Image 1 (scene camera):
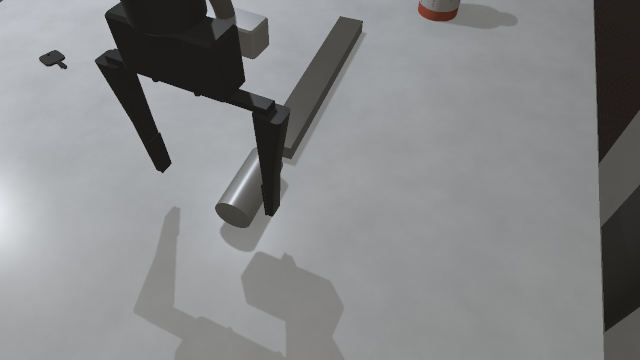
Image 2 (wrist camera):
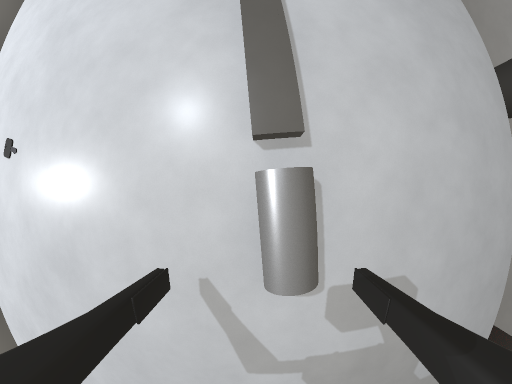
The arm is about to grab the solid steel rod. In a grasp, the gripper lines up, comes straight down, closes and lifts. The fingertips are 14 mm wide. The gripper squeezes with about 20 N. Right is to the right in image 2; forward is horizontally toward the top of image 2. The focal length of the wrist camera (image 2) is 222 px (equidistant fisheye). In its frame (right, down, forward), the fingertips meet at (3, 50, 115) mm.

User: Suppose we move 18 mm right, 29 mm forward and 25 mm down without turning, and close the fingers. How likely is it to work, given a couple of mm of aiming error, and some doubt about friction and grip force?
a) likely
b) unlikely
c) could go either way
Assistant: a

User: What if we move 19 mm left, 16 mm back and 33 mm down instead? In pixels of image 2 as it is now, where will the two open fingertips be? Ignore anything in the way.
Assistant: (165, 278) and (308, 282)

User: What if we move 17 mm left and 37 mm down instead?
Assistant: (167, 258) and (312, 260)

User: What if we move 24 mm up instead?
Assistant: (152, 296) and (370, 296)
